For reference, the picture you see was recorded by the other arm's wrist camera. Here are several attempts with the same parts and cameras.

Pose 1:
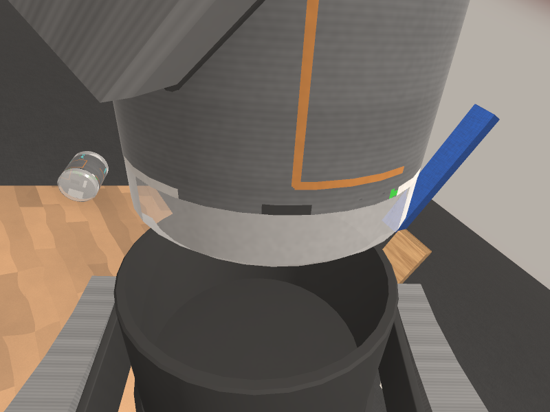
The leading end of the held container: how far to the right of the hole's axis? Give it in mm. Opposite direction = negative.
1
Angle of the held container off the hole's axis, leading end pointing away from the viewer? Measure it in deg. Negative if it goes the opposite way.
-0.8
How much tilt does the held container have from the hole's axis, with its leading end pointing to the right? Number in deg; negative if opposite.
-0.3
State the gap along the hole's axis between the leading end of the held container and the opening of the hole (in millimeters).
16 mm

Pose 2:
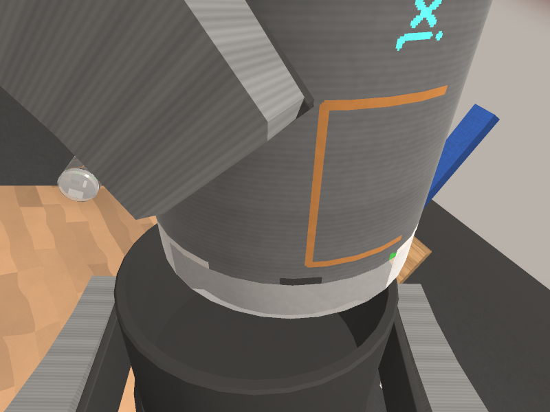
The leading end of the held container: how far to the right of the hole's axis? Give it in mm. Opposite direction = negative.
4
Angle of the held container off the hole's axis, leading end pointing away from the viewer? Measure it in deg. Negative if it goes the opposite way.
4.1
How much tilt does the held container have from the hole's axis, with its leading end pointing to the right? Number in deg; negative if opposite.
1.6
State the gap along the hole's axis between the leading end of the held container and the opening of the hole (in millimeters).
8 mm
